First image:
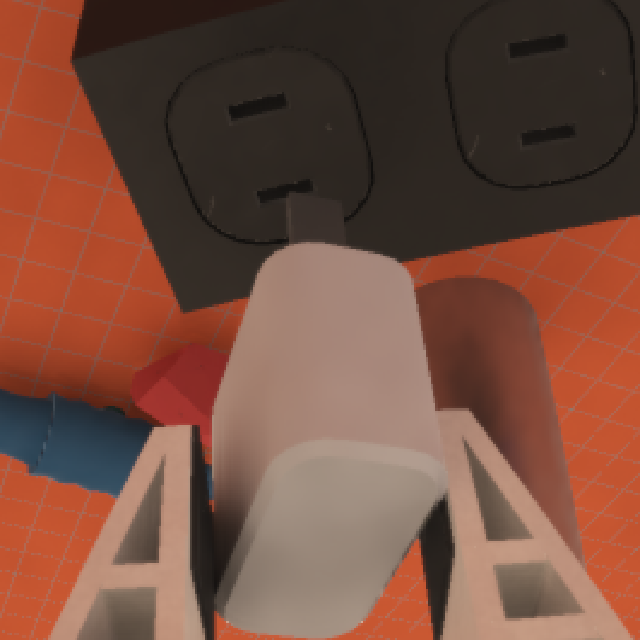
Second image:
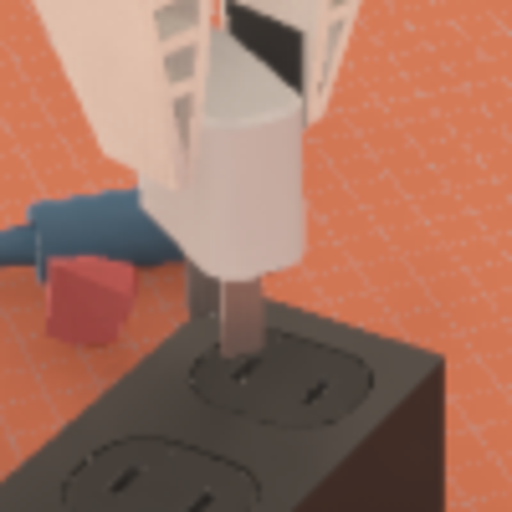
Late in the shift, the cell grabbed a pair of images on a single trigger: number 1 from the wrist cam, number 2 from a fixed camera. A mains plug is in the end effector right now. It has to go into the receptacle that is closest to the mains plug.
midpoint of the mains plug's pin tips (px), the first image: (298,240)
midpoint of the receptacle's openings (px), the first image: (272,151)
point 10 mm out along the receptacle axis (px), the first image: (275,202)
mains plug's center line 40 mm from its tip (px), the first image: (319,508)
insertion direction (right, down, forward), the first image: [-0.09, -0.79, 0.61]
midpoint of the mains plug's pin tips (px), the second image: (224,333)
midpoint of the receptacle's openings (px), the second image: (281,378)
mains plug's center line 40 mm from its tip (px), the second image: (217,106)
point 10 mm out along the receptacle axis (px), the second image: (279,324)
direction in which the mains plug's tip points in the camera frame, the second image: [-0.01, 0.86, 0.51]
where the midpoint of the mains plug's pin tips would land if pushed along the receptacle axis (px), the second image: (225,361)
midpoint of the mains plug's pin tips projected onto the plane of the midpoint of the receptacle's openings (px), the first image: (295,214)

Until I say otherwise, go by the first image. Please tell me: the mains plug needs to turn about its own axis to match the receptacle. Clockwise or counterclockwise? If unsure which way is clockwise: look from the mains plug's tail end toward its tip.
counterclockwise

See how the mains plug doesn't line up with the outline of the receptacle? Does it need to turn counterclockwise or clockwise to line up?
counterclockwise

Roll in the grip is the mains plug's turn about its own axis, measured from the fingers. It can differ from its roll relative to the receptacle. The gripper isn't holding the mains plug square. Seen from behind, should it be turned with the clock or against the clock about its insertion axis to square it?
It should be turned against the clock.

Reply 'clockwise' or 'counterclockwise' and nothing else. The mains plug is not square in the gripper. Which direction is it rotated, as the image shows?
clockwise

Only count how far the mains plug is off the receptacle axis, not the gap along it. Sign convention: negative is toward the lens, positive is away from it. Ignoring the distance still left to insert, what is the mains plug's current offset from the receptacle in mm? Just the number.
10

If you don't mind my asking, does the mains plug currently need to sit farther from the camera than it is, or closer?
closer

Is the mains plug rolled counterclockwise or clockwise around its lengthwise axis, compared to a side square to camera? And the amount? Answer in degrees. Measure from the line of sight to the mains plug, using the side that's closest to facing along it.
clockwise, 20°

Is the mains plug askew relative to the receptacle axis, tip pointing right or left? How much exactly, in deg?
right, 1°
